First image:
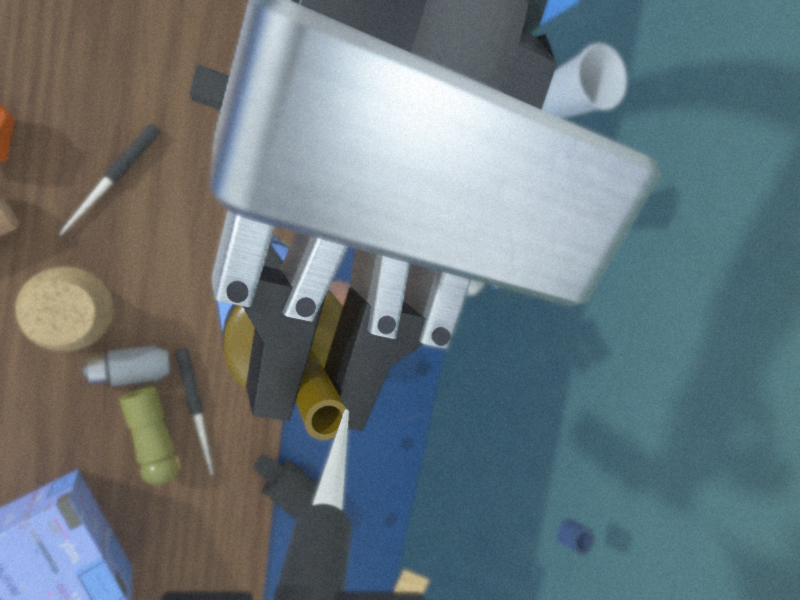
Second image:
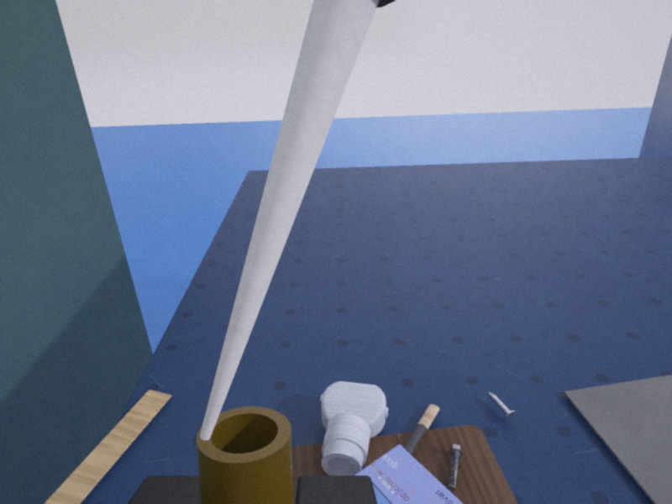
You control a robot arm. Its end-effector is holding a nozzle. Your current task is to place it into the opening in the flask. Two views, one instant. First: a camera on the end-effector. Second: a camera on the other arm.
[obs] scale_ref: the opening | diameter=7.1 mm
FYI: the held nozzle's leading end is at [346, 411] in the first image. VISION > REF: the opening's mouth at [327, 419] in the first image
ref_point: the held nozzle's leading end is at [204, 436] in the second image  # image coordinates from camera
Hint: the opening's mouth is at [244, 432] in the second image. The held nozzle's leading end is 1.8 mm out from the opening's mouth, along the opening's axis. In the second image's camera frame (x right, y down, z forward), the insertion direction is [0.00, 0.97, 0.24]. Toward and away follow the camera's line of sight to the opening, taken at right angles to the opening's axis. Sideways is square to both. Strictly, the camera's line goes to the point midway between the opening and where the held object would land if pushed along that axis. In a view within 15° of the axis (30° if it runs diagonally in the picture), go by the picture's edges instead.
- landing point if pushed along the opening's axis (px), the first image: [344, 408]
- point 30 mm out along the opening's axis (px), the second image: [229, 142]
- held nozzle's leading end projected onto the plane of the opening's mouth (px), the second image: [206, 452]
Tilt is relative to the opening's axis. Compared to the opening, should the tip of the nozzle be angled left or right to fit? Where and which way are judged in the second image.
Right.
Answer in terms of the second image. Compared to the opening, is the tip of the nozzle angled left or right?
Left.
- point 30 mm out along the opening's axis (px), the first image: [363, 498]
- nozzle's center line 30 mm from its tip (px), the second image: [300, 141]
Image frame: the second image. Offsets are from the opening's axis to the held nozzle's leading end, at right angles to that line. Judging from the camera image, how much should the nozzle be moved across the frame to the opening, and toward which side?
4.0 mm toward the right
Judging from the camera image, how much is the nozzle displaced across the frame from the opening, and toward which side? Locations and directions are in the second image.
4.0 mm toward the left
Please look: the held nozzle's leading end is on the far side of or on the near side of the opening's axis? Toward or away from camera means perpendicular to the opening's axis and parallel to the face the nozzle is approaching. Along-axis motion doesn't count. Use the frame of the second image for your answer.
near side
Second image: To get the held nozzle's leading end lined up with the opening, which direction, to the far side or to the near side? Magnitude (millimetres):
far side, 2.5 mm
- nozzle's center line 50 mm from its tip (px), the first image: [317, 557]
